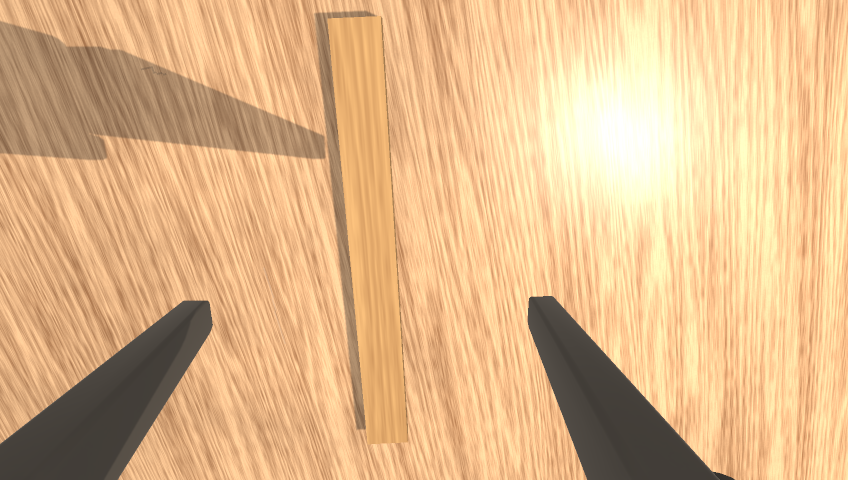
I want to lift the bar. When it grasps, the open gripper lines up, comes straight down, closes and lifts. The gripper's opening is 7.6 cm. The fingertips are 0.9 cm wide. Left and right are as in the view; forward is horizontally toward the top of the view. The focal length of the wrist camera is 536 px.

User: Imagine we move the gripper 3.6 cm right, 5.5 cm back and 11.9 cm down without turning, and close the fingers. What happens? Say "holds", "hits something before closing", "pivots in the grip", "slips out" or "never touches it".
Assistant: hits something before closing

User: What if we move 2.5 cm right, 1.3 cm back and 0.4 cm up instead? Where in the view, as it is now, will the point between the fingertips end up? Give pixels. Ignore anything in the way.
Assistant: (475, 364)

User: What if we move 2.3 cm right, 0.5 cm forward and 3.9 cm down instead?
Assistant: (452, 237)

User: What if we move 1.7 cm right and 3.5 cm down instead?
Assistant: (433, 258)
